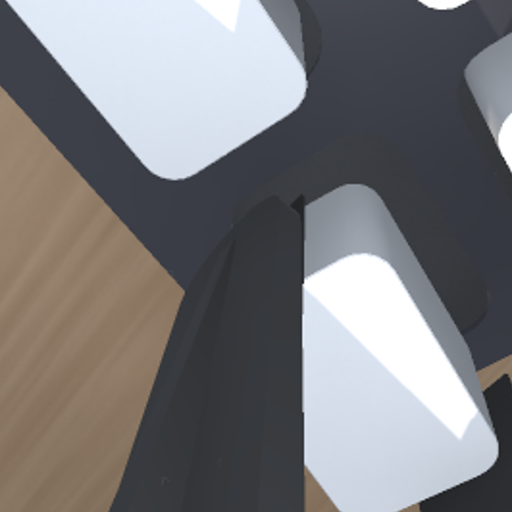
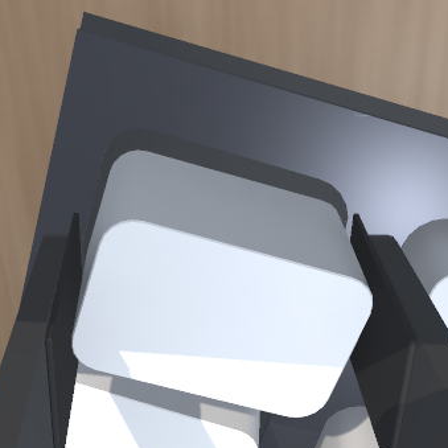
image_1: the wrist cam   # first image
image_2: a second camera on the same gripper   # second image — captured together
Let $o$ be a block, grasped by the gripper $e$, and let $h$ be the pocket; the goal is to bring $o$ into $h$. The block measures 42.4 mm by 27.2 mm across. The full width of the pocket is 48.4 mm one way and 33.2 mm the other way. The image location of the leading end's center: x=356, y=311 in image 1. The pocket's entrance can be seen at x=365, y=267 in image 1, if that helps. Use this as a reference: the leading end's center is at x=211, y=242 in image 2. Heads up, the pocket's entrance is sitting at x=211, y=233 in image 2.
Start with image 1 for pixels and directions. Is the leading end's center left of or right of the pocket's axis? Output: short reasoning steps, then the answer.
Leading end at x=356, y=311, pocket at x=365, y=267
Gap along the axis ≈ 11.8 mm
Pushed straight in, it lands at x=350, y=274
Its miss has a component of 15.7 px left
Scale that way ≈ 5.47 px/mm
Offset = 15.7 / 5.47 = 2.9 mm
So: Left
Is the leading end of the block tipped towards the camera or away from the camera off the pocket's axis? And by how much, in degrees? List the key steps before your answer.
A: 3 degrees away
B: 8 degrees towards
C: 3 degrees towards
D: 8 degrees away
Leading end at x=356, y=311
20 mm back along its center line: x=361, y=371
If it were straight, that would be at x=366, y=385
The difference has a component of 13.6 px towards the camera
At about 4.96 px/mm, that's 13.6 / 4.96 = 2.7 mm
Its tail end leans asin(2.7 / 20) = 8° that way, so its leading end points away from the camera
So: D
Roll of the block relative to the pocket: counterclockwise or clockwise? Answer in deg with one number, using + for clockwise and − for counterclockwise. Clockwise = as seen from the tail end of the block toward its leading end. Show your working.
Across its leading end, its midline runs from x=289, y=346 to x=426, y=275
Matched to the pocket, that would run from x=290, y=348 to x=425, y=273
So it's rolled about 2° clockwise
So: 2
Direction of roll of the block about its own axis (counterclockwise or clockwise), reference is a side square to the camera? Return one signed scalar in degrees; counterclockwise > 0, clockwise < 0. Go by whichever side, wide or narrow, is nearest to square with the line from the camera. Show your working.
Across its leading end, its midline runs from x=289, y=346 to x=426, y=275
Square to the camera, that would run from x=278, y=319 to x=435, y=304
So it's rolled about 25° counterclockwise
So: 25
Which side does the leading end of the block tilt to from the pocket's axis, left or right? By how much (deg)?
Right, 1 degree
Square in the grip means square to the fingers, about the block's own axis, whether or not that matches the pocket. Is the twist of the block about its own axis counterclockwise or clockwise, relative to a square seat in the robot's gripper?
Clockwise
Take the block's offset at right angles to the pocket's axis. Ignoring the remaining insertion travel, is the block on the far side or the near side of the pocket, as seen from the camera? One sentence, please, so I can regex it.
It is on the far side.
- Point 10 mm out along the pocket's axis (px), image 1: x=370, y=297
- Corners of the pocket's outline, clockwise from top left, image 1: x=213, y=215, x=378, y=114, x=504, y=314, x=355, y=389
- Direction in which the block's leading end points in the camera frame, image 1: [0.01, -0.50, 0.87]
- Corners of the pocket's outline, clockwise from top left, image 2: x=111, y=117, x=360, y=191, x=302, y=338, x=75, y=271
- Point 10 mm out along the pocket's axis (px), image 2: x=207, y=253
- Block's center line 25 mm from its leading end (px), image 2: x=218, y=315
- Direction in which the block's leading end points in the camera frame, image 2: [0.01, -0.50, 0.87]
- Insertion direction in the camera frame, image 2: [0.13, -0.44, 0.89]
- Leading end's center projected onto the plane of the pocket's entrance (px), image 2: x=216, y=218
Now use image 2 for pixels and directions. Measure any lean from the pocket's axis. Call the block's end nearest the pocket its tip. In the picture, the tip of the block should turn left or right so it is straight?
right
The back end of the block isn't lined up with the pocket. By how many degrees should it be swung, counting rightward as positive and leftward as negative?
-7°
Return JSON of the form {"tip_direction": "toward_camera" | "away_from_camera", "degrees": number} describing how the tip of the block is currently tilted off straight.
{"tip_direction": "toward_camera", "degrees": 3}
